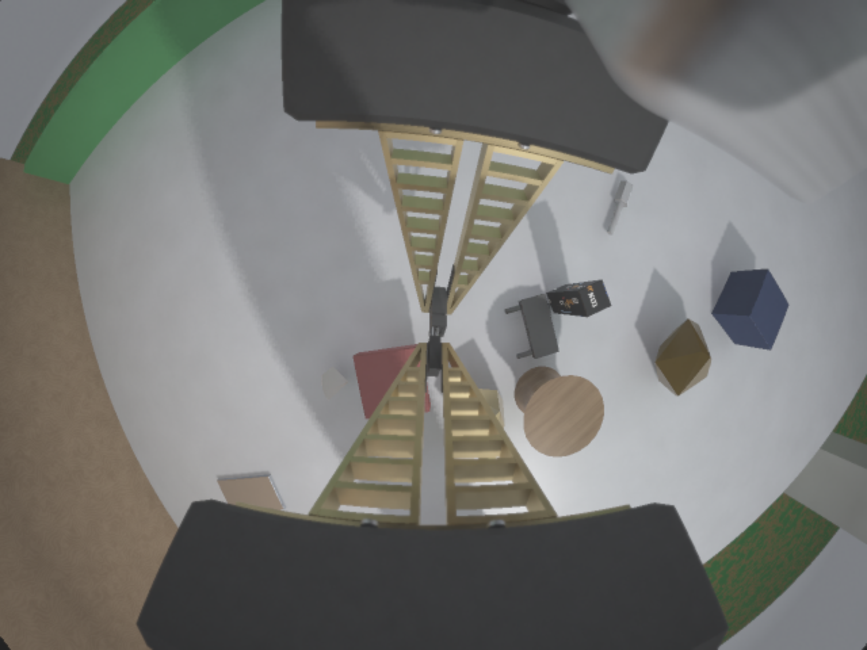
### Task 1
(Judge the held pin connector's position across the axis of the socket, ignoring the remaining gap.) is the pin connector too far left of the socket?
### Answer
yes
